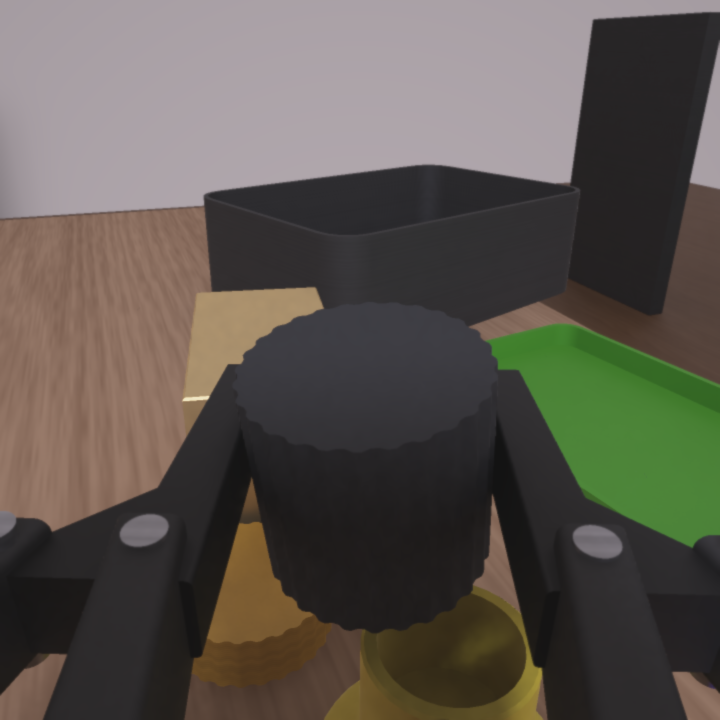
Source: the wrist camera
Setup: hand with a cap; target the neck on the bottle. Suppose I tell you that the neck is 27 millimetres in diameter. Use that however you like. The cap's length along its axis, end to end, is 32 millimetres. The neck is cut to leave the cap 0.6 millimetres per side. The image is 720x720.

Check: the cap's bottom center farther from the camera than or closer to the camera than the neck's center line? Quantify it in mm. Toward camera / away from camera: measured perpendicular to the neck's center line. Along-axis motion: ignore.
Farther, 7.8 mm
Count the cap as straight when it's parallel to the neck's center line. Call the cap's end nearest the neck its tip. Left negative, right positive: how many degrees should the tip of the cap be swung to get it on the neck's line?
-4°
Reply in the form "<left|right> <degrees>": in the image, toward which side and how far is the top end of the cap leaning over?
left 4
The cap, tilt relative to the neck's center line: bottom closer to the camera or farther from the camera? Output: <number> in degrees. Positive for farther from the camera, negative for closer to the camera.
9
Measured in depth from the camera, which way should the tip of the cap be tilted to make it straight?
Toward the camera
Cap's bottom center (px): x=378, y=535
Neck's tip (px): x=450, y=642
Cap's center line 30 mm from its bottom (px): x=365, y=375
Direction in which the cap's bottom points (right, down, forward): [0.07, 0.83, 0.55]
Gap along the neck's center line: 12.3 mm
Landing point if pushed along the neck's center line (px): x=376, y=596
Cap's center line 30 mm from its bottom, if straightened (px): x=383, y=357
